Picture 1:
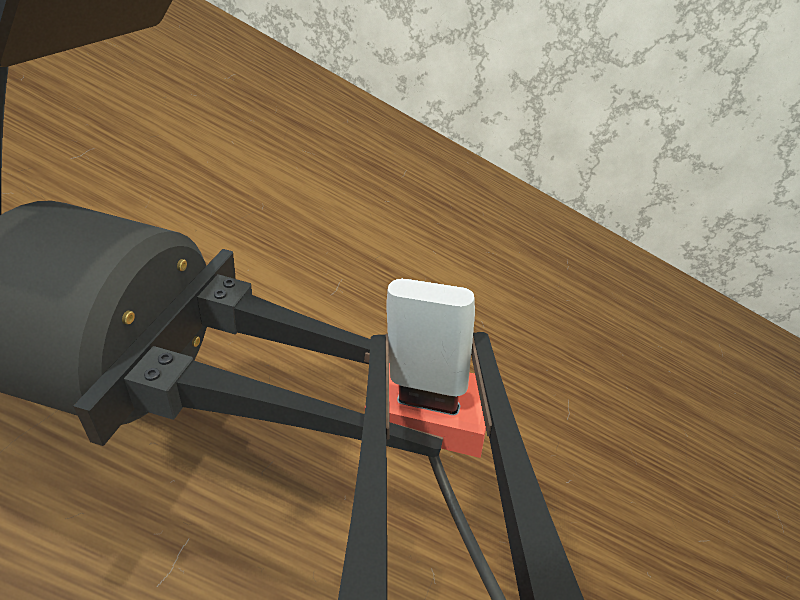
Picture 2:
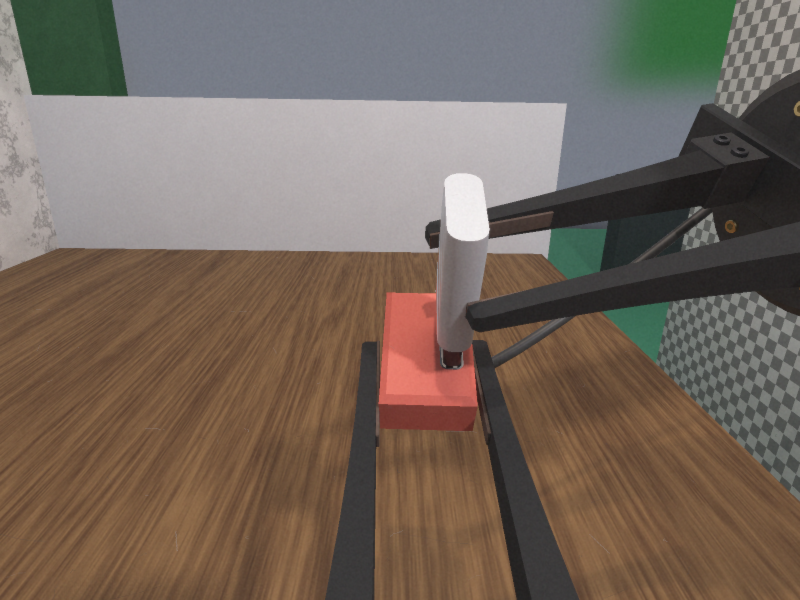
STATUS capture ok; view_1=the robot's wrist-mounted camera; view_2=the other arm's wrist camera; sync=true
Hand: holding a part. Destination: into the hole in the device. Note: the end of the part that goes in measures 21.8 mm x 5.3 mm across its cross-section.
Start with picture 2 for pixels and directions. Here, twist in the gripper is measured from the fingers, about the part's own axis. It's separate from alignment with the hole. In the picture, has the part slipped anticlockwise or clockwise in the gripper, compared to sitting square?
clockwise
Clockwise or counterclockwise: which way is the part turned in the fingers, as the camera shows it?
clockwise
